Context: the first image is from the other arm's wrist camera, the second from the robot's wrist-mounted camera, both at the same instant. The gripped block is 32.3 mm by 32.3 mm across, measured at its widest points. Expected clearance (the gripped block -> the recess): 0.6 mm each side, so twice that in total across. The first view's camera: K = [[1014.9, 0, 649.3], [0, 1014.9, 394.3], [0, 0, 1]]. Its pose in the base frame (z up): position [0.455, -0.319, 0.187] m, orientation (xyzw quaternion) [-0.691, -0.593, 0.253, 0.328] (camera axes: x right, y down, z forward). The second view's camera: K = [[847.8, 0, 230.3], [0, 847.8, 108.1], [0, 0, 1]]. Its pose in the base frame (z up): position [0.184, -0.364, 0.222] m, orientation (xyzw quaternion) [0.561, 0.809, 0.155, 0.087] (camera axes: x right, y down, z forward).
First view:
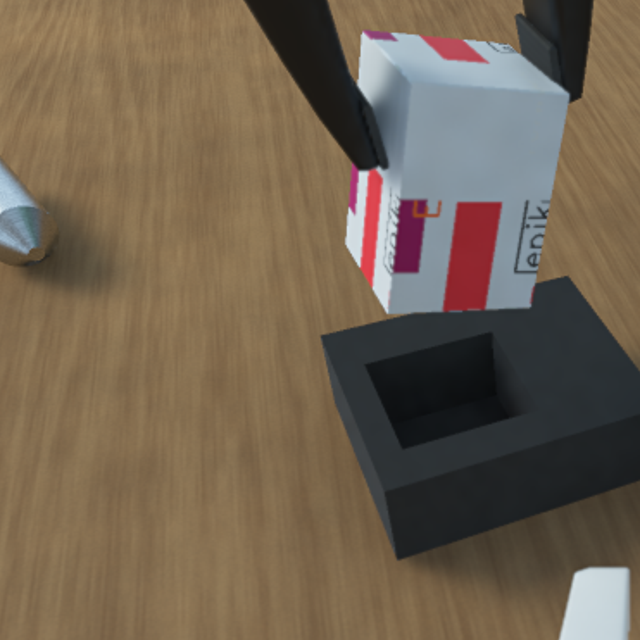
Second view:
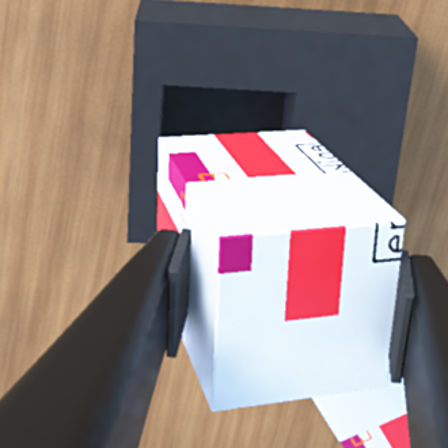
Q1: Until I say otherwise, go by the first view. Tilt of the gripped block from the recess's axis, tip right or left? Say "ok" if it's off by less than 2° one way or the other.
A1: Left

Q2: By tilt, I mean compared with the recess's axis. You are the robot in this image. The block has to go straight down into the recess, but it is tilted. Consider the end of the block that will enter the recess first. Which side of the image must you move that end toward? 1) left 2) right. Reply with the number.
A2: 2

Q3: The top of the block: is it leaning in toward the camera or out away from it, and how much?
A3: Out away from the camera, 7 degrees

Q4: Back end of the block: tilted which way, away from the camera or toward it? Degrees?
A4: Away from the camera, 7°

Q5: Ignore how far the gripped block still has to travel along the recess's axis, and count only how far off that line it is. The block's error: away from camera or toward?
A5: Away from the camera.

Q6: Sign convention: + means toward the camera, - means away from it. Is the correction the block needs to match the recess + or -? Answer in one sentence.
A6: The correction is +.

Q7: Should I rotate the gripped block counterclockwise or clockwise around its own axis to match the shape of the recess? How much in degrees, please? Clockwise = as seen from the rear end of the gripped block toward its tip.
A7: 1° clockwise
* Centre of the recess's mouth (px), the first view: (450,386)
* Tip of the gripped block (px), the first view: (436,276)
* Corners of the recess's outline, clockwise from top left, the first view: (364,364), (491,331), (539,409), (402,449)
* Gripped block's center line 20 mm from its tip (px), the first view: (447,193)
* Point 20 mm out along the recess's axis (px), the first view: (442,321)
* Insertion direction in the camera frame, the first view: [-0.04, 0.75, 0.66]
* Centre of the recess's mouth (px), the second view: (224,150)
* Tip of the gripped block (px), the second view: (229,203)
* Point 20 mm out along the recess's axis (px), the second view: (227,184)
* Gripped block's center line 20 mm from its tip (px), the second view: (257,242)
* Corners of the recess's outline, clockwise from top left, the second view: (161,84), (296,92), (283,212), (156,206)
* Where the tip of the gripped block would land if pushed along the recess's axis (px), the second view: (225,146)
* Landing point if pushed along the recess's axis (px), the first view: (449,383)
